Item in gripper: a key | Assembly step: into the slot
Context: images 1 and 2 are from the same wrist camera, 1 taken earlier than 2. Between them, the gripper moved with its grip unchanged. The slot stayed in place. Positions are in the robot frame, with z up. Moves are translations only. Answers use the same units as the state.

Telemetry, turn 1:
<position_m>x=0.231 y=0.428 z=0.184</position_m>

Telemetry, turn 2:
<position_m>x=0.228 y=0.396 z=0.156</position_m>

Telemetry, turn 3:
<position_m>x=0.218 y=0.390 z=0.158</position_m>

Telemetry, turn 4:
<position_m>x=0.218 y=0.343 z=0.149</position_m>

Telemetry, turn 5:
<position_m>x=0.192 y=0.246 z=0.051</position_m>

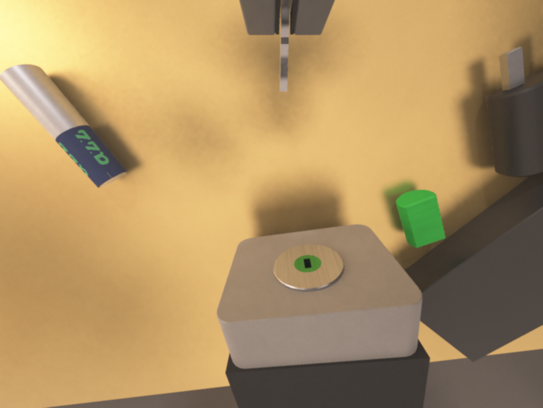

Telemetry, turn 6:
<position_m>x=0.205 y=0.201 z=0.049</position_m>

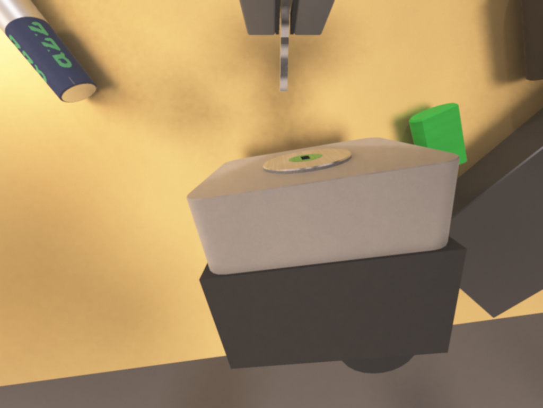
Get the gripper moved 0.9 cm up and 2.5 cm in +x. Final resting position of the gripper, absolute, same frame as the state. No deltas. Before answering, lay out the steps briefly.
Now at x=0.205 y=0.201 z=0.049
Move by x=0.025 y=0.000 z=0.009
x: 0.205 + 0.025 = 0.230
y: 0.201 + 0.000 = 0.201
z: 0.049 + 0.009 = 0.058
So: x=0.230 y=0.201 z=0.058
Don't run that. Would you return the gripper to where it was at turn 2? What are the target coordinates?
x=0.228 y=0.396 z=0.156
